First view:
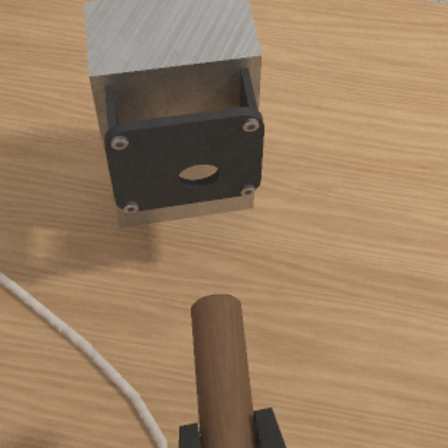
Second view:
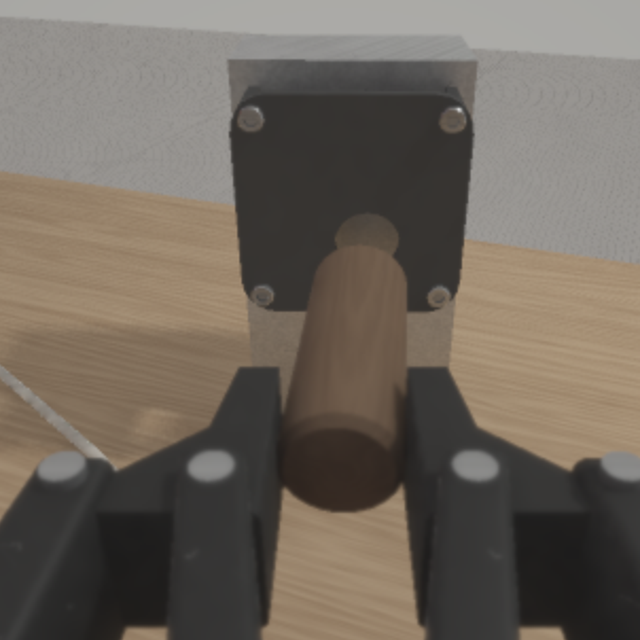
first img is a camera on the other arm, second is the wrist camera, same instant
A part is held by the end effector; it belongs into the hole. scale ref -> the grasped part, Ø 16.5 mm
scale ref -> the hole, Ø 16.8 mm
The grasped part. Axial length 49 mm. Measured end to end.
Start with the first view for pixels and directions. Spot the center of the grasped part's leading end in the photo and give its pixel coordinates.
(215, 302)
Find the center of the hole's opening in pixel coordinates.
(199, 176)
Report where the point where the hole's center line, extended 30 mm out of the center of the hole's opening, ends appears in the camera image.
(210, 247)
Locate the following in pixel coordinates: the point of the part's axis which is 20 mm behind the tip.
(221, 365)
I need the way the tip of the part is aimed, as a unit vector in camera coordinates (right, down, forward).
[-0.13, -0.76, 0.64]
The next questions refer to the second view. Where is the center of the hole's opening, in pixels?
(367, 244)
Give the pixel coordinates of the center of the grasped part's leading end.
(360, 284)
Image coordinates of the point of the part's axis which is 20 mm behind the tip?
(353, 345)
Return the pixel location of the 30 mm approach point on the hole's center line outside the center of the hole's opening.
(368, 299)
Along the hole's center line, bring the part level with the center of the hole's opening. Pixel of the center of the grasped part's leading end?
(359, 174)
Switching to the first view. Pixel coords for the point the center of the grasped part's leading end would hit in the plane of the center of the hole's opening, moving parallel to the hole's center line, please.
(192, 151)
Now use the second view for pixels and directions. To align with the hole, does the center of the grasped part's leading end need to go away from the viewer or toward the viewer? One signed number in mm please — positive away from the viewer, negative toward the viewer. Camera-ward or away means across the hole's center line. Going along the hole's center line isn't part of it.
18.3
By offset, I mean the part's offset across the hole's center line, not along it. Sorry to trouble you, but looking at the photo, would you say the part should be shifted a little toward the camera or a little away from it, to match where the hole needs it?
away
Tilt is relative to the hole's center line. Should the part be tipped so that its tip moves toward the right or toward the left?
Its tip should move toward the left.
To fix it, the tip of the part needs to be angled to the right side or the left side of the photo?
It needs to be angled to the left side.
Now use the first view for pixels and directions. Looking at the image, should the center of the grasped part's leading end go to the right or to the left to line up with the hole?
right
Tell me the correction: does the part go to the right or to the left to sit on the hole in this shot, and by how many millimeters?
To the right, 1.1 millimeters
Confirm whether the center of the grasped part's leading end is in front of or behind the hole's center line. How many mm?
in front, 18.3 mm
